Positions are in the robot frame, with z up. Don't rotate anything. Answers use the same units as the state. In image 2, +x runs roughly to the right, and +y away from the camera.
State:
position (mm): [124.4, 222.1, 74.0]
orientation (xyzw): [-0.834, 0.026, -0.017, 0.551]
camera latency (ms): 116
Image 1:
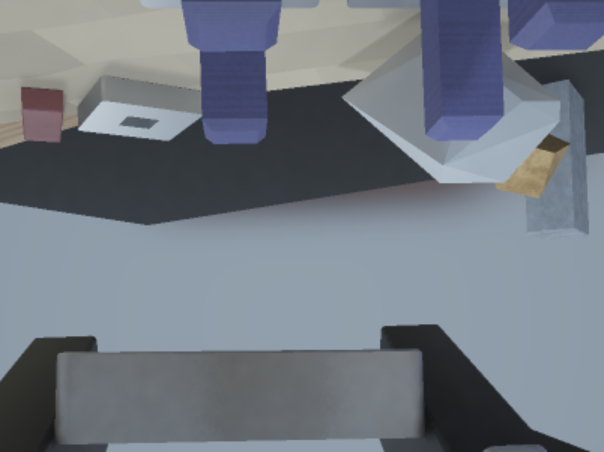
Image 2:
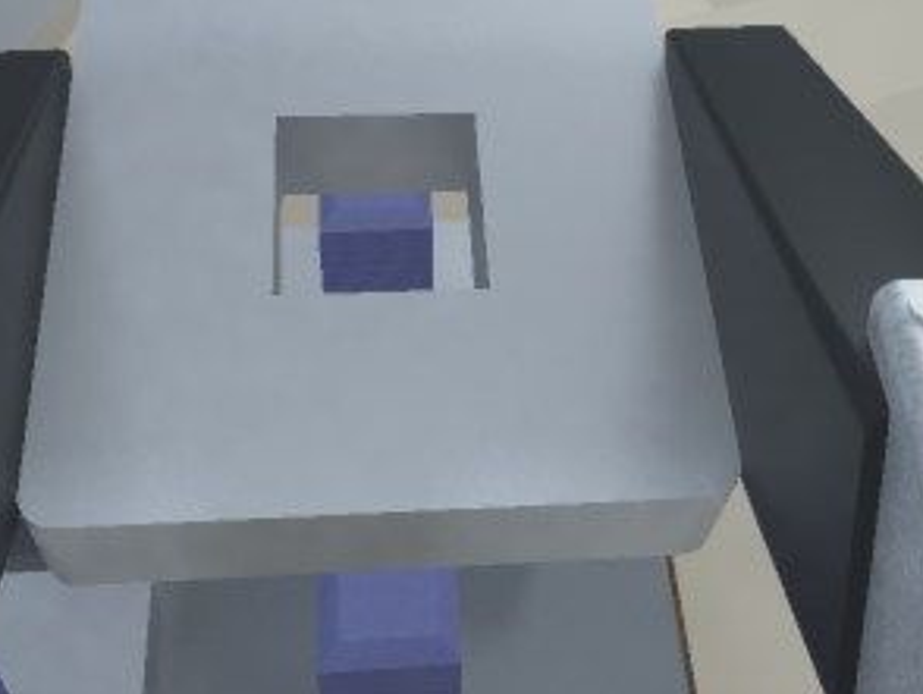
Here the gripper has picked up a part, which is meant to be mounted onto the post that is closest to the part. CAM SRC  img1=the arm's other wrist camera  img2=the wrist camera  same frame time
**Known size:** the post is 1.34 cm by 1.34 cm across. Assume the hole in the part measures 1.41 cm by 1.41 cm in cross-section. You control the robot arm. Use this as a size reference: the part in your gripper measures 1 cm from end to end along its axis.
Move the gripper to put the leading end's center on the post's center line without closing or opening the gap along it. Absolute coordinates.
[124.1, 219.0, 74.0]

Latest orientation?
[-0.834, 0.026, -0.017, 0.551]

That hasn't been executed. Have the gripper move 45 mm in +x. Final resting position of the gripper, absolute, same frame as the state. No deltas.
[169.4, 222.1, 74.0]
